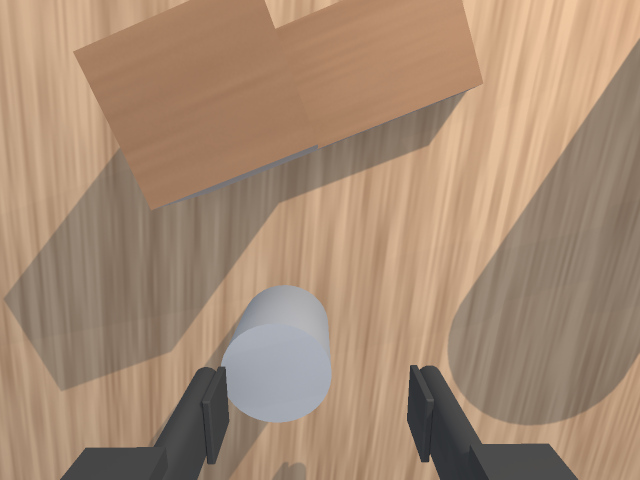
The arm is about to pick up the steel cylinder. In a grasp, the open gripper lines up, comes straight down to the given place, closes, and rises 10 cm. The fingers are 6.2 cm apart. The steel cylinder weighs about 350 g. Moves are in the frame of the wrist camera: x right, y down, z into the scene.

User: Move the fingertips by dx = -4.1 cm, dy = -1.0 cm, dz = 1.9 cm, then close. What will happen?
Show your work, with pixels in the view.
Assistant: Open fingertips: (138, 347) and (294, 346)
Their height above the table: 2.1 cm
Way in: a finger hits the steel cylinder at (296, 343).
Answer: A finger hits the steel cylinder on the way in.
